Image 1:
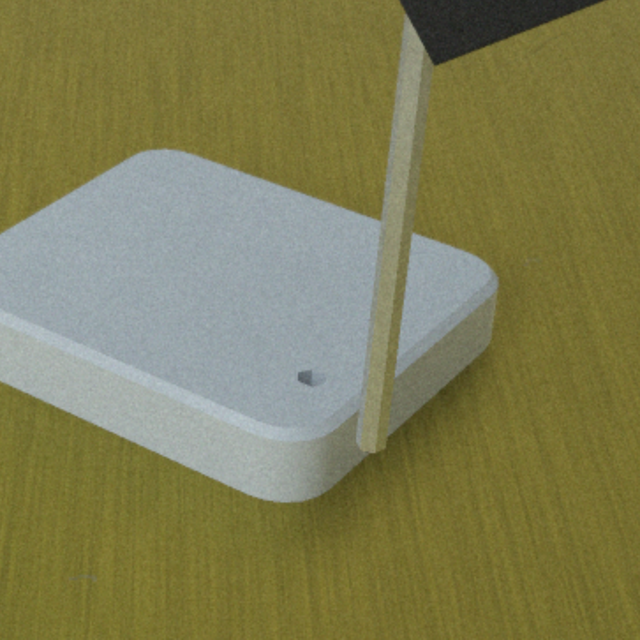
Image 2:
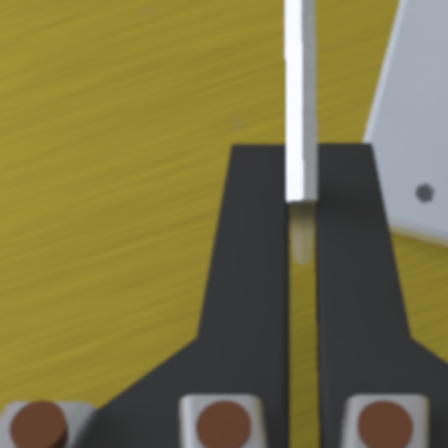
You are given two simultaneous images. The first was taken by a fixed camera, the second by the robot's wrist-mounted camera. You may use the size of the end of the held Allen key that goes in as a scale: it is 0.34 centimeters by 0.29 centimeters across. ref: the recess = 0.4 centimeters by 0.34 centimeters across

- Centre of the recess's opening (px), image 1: (312, 378)
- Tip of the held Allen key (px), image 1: (370, 445)
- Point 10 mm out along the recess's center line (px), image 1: (319, 308)
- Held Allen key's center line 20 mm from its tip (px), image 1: (389, 288)
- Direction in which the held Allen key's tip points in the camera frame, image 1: [-0.02, 0.89, 0.46]
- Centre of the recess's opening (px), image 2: (425, 193)
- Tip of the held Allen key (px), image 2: (302, 255)
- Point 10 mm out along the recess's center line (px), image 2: (432, 183)
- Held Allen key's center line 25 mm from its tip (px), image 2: (302, 239)
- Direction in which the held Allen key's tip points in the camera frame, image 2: [0.03, 0.23, 0.97]
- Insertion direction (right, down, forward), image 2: [0.03, 0.23, 0.97]
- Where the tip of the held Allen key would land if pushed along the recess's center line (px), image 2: (302, 259)
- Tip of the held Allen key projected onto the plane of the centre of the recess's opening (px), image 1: (363, 505)
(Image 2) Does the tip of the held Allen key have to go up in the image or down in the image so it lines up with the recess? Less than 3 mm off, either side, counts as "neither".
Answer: Up
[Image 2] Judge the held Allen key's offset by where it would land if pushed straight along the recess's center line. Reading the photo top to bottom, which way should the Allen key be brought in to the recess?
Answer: Toward the top
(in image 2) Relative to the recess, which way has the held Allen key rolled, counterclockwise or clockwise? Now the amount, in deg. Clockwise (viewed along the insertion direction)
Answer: 16° counterclockwise
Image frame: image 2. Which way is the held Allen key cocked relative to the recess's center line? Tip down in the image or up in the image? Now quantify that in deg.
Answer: 0°
